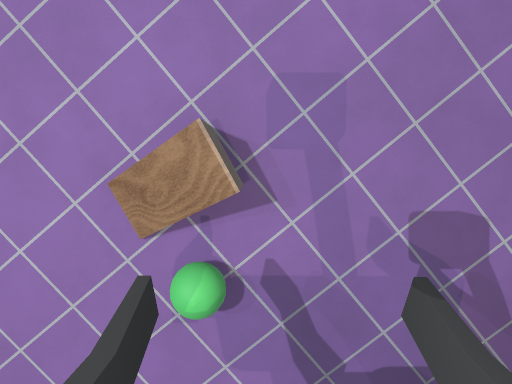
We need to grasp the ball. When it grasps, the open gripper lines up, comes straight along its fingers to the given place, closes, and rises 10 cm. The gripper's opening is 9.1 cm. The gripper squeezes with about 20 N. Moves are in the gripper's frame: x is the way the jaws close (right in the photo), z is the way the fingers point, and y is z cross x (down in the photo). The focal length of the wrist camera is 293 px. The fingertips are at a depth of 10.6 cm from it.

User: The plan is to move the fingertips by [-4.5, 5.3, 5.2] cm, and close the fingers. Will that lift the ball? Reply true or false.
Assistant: true
